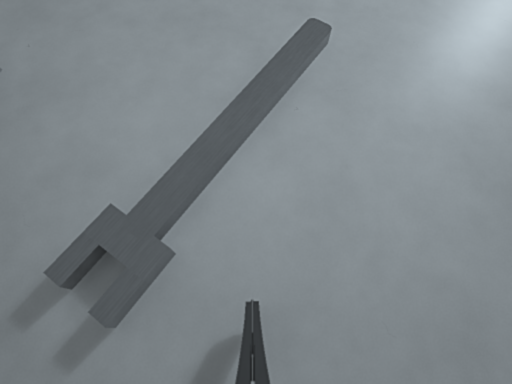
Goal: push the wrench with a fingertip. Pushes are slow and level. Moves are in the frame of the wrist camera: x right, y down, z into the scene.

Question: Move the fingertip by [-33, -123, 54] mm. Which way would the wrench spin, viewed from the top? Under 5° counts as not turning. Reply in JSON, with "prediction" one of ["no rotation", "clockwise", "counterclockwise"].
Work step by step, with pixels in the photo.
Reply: The push goes from [252, 309] to [207, 113].
In the photo, it goes mostly up.
The center of mass is at [214, 148].
The push's line passes through the center of mass.
Pushing up, through the center of mass, slides it with almost no turn.
Answer: {"prediction": "no rotation"}
